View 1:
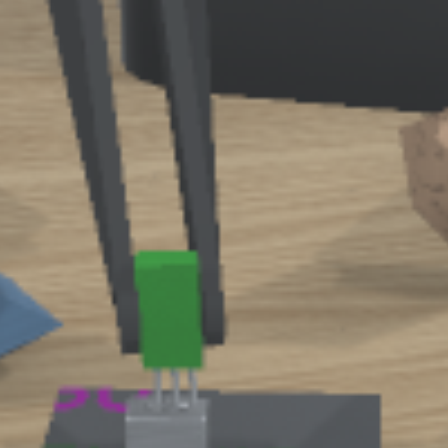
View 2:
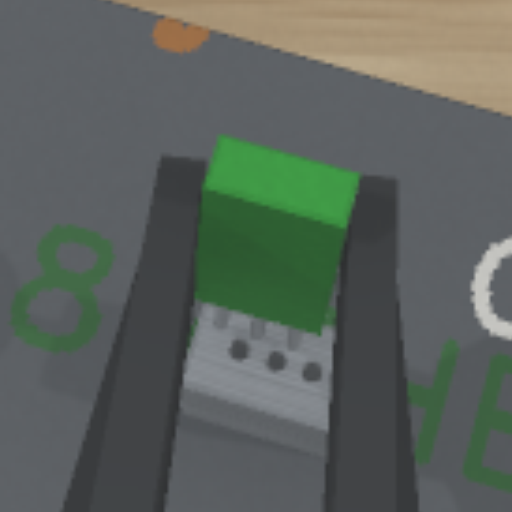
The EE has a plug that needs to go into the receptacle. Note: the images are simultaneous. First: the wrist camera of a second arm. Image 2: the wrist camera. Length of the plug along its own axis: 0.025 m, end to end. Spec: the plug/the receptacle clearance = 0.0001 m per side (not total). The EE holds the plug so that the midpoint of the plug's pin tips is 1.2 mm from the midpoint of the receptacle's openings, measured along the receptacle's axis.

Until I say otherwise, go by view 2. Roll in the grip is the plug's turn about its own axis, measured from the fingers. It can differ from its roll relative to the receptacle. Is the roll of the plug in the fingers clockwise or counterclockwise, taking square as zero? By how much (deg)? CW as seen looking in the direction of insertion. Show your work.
Across its tip, its midline runs from (214, 320) to (299, 345)
Square in the fingers, that would run from (212, 328) to (301, 337)
So it's rolled about 10° clockwise
Final answer: clockwise, 10°
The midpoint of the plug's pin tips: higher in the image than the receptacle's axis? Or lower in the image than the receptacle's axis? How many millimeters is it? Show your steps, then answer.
Tip at (257, 333), receptacle at (275, 360)
Gap along the axis ≈ 1.2 mm
Pushed straight in, it lands at (257, 338)
Its miss has a component of 22.4 px up in the image
Scale that way ≈ 14.92 px/mm
Offset = 22.4 / 14.92 = 1.5 mm
Final answer: higher, 1.5 mm
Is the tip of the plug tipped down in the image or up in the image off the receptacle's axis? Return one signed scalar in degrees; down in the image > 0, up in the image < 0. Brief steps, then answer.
Tip at (257, 333)
20 mm back along its center line: (276, 215)
If it were straight, that would be at (257, 244)
The difference has a component of 29.4 px up in the image
At about 16.37 px/mm, that's 29.4 / 16.37 = 1.8 mm
Its top leans asin(1.8 / 20) = 5° that way, so its tip points down in the image
Final answer: 5
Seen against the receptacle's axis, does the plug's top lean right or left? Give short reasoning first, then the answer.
Tip at (257, 333)
20 mm back along its center line: (276, 215)
If it were straight, that would be at (257, 244)
The difference has a component of 17.8 px right
At about 16.69 px/mm, that's 17.8 / 16.69 = 1.1 mm
Its top leans asin(1.1 / 20) = 3° that way, so its tip points left
Final answer: right
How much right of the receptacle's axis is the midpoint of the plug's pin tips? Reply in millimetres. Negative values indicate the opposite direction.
-1.3
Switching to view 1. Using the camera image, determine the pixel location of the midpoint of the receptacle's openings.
(166, 407)
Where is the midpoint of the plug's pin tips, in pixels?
(176, 403)
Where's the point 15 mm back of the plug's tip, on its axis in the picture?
(170, 319)
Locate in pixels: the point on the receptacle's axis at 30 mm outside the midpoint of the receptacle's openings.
(160, 223)
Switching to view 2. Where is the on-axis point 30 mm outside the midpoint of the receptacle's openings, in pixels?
(280, 223)
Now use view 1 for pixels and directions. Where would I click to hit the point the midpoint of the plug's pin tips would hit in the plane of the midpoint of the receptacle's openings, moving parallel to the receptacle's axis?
(177, 411)
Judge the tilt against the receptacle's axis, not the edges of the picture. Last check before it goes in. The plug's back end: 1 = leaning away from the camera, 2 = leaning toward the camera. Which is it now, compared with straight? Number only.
2
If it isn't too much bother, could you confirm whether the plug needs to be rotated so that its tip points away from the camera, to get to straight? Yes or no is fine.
No
